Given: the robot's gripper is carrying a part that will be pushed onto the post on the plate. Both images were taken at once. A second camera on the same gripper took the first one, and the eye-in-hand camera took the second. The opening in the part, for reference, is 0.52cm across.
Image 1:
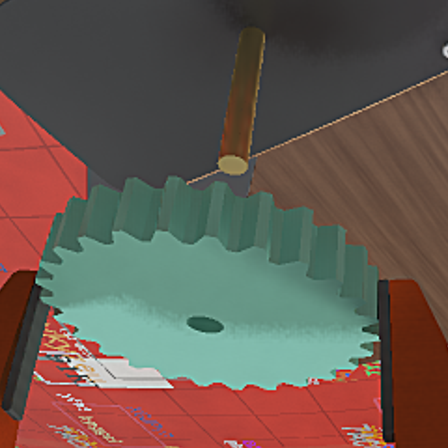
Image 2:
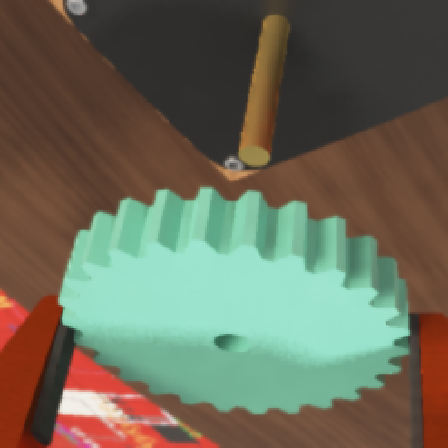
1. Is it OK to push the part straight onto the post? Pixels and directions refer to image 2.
No. Move the part 0.6 mm to the left and 3.1 mm toward the viewer. Then guide it straight on.

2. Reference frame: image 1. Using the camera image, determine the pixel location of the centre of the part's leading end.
[212, 276]

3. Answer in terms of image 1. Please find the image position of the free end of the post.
[232, 165]

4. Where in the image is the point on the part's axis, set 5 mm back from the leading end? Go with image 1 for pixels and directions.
[207, 305]

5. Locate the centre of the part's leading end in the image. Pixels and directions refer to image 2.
[237, 294]

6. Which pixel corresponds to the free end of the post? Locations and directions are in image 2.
[254, 156]

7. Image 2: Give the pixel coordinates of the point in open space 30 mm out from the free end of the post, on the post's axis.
[229, 319]

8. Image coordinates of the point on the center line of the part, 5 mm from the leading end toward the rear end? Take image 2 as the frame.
[234, 324]

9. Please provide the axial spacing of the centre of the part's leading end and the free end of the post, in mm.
24.0

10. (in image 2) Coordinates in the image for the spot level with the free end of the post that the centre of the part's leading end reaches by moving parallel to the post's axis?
[255, 168]

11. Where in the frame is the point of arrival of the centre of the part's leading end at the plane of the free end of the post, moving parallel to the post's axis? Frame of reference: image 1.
[230, 153]
